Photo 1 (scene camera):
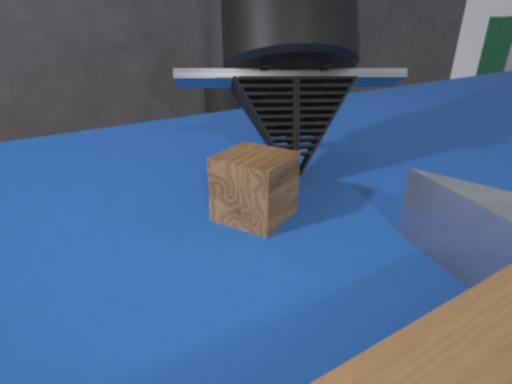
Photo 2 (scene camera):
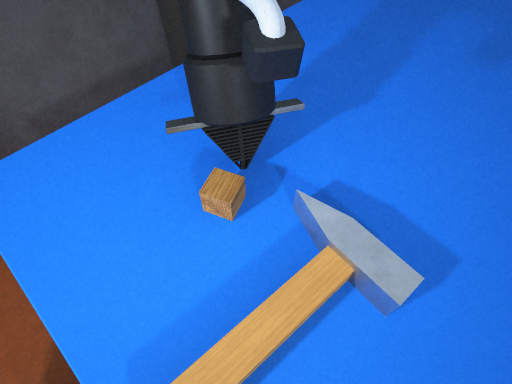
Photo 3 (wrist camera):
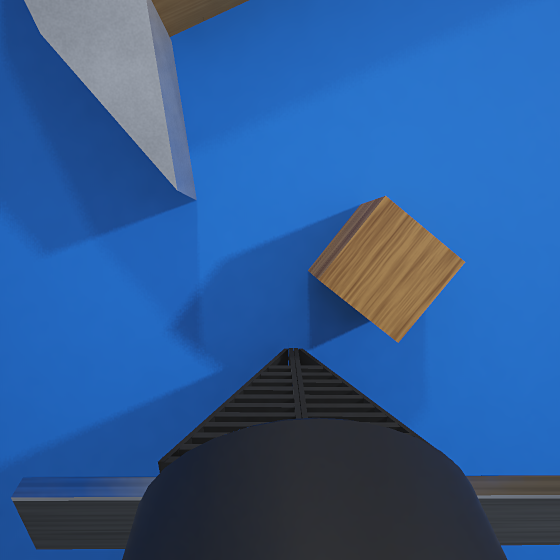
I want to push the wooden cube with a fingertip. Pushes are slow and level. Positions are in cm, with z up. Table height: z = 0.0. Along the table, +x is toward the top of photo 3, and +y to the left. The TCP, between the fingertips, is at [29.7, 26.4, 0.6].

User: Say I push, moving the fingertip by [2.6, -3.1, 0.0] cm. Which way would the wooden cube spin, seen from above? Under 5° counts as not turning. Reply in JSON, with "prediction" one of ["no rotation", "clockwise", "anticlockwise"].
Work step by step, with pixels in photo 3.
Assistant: The push goes from [292, 360] to [375, 291].
In photo 3, it goes mostly right.
The center of mass is at [377, 266]. Projected to the push's height, it's at [370, 264].
The push's line passes below the center of mass.
Pushing right, below the center of mass, turns it counterclockwise.
Answer: {"prediction": "anticlockwise"}
